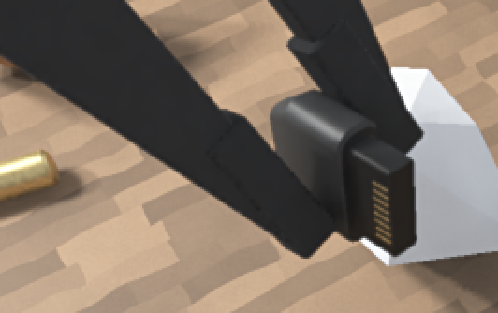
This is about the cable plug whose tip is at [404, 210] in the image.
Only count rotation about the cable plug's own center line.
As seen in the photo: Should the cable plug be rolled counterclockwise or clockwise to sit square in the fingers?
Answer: counterclockwise
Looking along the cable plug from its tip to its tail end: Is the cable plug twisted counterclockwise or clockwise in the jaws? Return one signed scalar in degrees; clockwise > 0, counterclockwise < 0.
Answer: 21.8
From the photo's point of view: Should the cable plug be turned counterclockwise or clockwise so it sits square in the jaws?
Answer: counterclockwise
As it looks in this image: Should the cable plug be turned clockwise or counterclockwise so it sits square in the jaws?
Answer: counterclockwise
